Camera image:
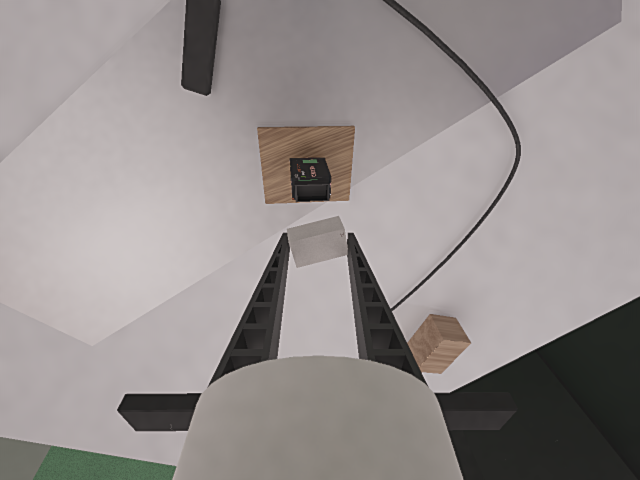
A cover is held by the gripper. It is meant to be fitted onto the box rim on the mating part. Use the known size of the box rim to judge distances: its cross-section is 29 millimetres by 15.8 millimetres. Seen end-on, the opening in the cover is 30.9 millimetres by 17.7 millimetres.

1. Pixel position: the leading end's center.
(315, 234)
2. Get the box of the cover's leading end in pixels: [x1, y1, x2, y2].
[286, 215, 343, 253]
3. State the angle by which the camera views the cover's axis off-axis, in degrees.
35.4°
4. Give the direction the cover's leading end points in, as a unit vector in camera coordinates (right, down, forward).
[-0.17, -0.57, 0.80]
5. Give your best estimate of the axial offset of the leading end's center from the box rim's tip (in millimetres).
66.4 mm
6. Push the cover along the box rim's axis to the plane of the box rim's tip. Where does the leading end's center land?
(308, 189)
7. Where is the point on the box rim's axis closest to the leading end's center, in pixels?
(321, 238)
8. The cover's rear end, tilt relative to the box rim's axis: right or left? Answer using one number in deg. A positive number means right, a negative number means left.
3.6
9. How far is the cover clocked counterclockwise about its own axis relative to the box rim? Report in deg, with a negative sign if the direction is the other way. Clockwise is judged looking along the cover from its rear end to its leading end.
11.2
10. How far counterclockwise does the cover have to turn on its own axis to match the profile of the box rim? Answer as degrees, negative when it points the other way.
-11.2
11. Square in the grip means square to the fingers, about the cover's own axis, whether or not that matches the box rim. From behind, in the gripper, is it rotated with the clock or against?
against
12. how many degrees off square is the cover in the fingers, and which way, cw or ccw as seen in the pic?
10.7° ccw
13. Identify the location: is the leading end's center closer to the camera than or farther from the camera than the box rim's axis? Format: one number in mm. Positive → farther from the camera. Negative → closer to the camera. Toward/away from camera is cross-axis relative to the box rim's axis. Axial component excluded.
-3.9
